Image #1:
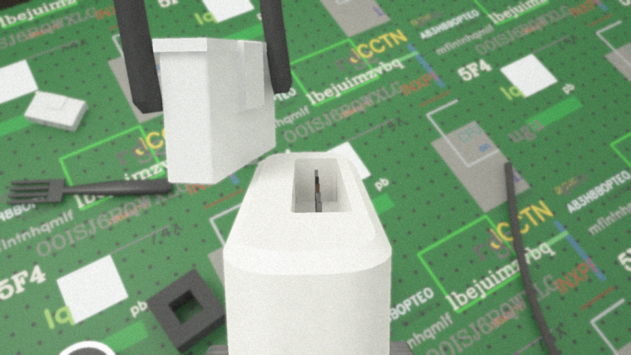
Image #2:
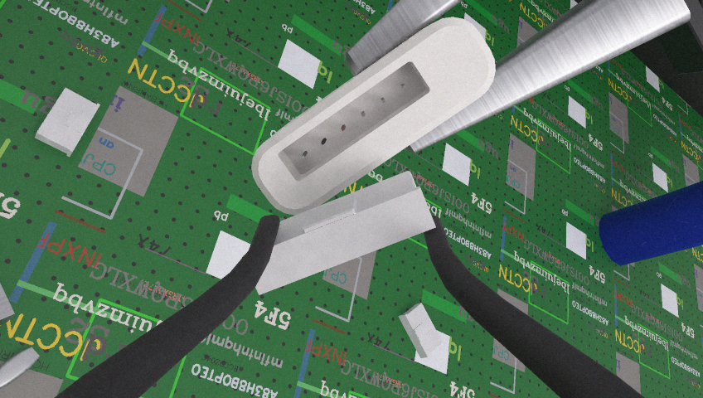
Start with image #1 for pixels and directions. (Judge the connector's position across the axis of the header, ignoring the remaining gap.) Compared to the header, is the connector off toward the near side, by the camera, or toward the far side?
Toward the far side, 16.1 mm.
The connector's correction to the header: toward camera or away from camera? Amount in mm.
Toward camera, 16.1 mm.
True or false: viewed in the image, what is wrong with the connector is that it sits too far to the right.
False
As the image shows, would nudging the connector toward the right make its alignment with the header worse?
No
